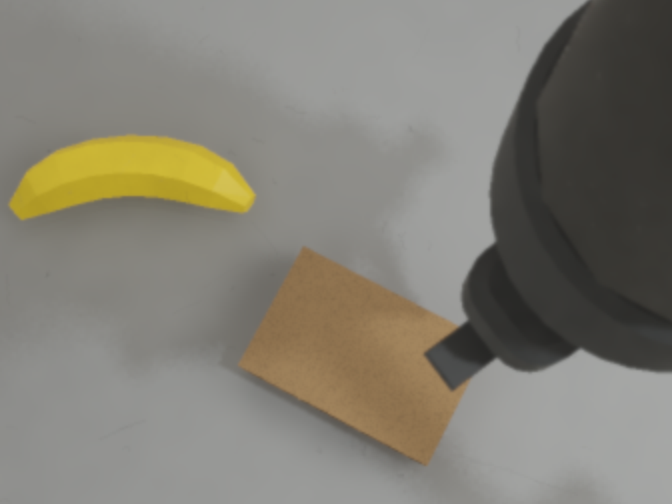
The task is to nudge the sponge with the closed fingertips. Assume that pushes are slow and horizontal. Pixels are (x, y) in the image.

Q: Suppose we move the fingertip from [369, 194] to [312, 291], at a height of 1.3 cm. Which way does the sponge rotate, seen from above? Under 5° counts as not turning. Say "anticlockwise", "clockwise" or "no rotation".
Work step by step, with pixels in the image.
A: In the image, it goes mostly down.
The center of mass is at [363, 356].
The push's line passes left of the center of mass.
Pushing down, left of the center of mass, turns it counterclockwise.
Answer: anticlockwise
